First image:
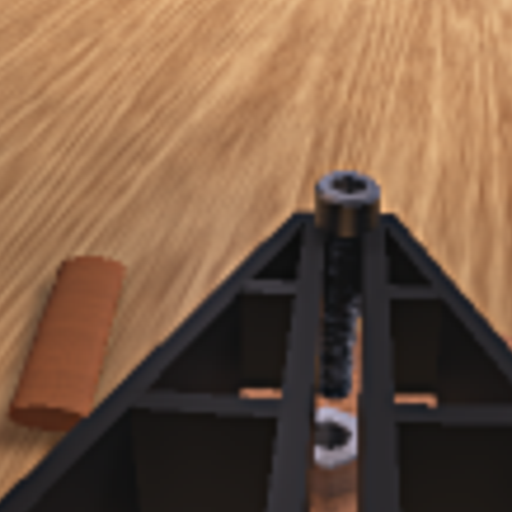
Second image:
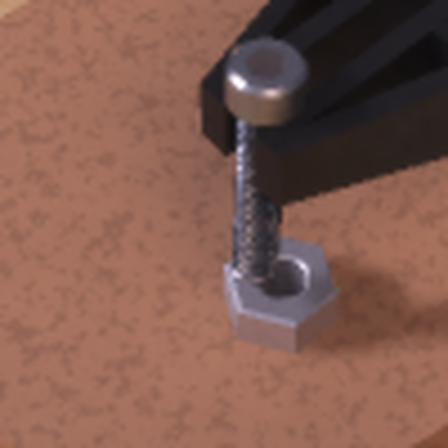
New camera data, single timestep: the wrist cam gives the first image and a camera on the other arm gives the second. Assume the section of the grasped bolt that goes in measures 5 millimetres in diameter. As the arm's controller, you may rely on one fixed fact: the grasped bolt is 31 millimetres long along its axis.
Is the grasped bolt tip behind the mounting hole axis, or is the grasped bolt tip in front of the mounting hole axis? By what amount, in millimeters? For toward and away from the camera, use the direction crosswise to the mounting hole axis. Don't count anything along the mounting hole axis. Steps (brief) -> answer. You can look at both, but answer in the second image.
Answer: The second image: leading end at (254, 266), mounting hole at (281, 276)
The first image: leading end at (333, 389), mounting hole at (328, 434)
Let g be the gap along the axis, d the offset away from the second image's camera, and s the offset to the right in the second image
s ≈ -2.9 mm
In the second image it looks 1.0 mm out along the axis: 0.58 g + 0.81 d + 0.01 s = 1.0
In the first image it looks 5.9 mm out along the axis: 0.77 g - 0.42 d - 0.48 s = 5.9
Solving: g = 4.7 mm, d = -2.1 mm
Answer: 2.1 mm in front

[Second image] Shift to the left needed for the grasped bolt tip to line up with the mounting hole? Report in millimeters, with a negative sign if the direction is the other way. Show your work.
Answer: Leading end at (254, 266), mounting hole at (281, 276)
Gap along the axis ≈ 4.7 mm
Pushed straight in, it lands at (254, 292)
Its miss has a component of 26.8 px to the left
Scale that way ≈ 9.16 px/mm
Offset = 26.8 / 9.16 = 2.9 mm
Answer: -2.9

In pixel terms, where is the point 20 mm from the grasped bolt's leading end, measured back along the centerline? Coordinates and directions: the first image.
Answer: (342, 263)

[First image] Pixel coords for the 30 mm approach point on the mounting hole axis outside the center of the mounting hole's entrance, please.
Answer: (338, 234)

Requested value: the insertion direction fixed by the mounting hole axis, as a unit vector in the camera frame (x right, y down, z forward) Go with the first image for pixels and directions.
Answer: [-0.05, 0.94, 0.34]

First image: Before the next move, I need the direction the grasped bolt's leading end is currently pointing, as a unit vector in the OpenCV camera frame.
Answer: [-0.07, 0.92, 0.39]

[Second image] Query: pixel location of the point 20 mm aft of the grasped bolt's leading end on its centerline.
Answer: (262, 140)

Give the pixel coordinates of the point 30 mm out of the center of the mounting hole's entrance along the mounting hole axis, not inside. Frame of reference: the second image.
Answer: (287, 98)

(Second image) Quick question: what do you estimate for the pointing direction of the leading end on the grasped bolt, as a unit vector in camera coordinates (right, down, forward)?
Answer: [-0.04, 0.68, 0.73]

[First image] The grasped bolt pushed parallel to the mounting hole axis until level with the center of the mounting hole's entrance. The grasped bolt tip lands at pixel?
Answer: (332, 417)
